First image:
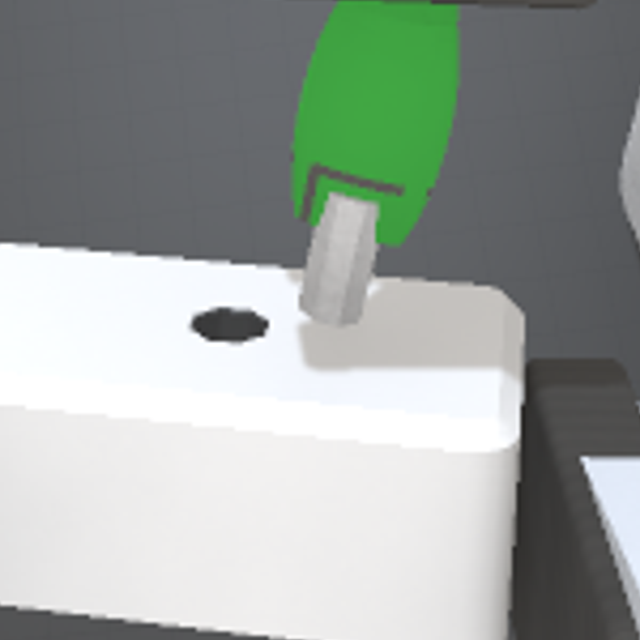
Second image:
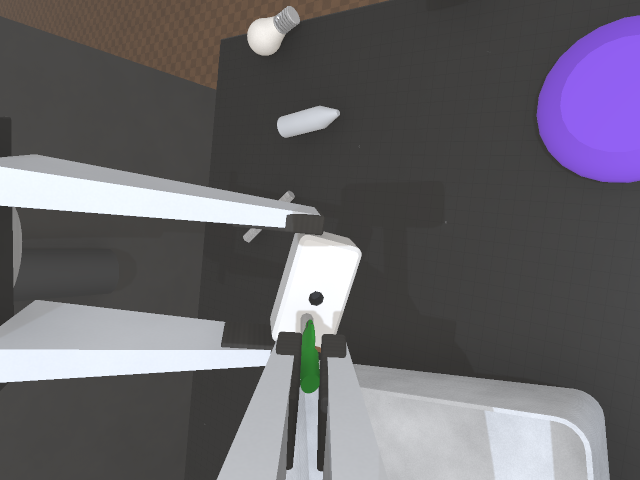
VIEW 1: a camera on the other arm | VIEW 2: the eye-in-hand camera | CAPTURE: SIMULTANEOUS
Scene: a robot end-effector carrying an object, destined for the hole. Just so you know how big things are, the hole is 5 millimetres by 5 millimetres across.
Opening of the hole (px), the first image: (229, 324)
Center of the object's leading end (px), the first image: (329, 310)
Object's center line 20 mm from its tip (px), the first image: (391, 42)
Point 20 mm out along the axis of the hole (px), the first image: (236, 53)
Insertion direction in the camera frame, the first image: [-0.02, 0.97, 0.26]
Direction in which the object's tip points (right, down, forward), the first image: [-0.18, 0.93, 0.32]
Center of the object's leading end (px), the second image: (306, 318)
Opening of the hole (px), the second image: (316, 298)
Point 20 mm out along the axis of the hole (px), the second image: (324, 320)
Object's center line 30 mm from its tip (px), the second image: (309, 372)
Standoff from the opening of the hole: 3 mm
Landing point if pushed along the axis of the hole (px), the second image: (305, 315)
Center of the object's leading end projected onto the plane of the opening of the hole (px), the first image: (328, 346)

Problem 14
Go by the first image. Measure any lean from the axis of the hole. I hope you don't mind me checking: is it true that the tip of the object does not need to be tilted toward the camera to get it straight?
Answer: No

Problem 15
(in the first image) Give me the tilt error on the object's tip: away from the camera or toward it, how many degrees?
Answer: Away from the camera, 4°

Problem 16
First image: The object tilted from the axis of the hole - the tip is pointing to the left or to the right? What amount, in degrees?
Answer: Left, 10°

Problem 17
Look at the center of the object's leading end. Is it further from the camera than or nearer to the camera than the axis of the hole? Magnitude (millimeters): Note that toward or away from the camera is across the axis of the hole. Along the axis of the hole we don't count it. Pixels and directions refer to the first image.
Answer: Nearer, 3 mm

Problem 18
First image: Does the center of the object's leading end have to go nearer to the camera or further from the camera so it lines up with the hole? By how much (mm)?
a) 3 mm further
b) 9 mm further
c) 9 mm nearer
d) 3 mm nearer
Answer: a

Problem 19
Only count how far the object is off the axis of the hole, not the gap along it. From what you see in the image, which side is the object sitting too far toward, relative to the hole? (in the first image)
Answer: The right
